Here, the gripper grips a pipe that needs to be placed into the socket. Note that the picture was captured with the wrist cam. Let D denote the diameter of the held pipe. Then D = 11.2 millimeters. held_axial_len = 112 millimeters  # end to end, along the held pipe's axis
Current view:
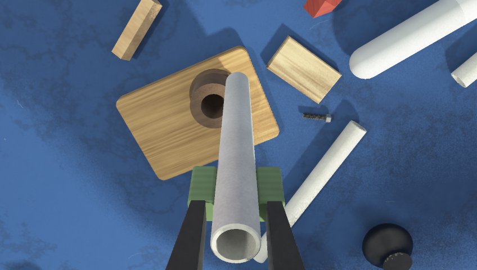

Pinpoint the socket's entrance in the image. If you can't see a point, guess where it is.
[213, 106]
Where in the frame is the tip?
[237, 83]
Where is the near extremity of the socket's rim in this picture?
[213, 94]
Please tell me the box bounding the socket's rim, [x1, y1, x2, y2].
[200, 94, 226, 118]
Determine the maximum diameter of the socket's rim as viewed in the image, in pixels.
26
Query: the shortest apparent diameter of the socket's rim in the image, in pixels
24
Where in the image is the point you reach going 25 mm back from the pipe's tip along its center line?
[237, 102]
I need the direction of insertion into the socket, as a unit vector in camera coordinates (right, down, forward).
[-0.03, -0.40, 0.91]
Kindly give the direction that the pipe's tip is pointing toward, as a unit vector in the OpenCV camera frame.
[0.00, -0.44, 0.90]
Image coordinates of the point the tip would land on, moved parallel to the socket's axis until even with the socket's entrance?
[237, 79]
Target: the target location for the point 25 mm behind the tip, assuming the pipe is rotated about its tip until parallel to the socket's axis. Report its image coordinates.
[239, 100]
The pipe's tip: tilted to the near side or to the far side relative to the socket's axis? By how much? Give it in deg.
2° to the near side
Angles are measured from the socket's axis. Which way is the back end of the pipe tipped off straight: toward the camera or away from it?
The back end is tipped away from the camera.
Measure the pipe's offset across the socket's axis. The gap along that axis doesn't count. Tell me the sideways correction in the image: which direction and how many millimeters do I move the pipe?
Left, 12 mm
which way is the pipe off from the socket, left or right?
right
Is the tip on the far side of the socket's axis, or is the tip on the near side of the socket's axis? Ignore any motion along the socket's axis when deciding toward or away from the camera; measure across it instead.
near side
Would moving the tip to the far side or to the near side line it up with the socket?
far side
